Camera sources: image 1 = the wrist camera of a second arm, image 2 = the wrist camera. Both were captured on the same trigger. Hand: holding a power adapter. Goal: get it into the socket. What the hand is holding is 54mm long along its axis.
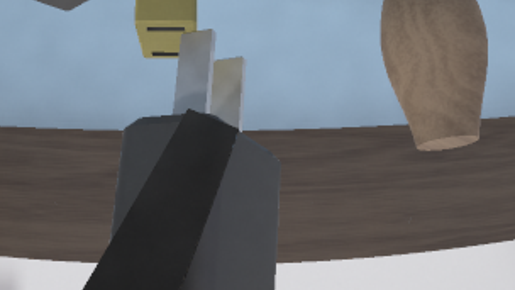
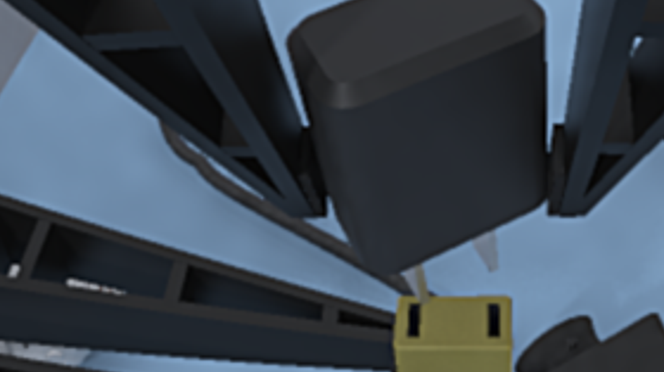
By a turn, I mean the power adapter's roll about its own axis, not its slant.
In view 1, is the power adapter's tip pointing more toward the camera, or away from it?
Away
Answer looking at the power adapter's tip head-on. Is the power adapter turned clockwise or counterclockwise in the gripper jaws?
Clockwise
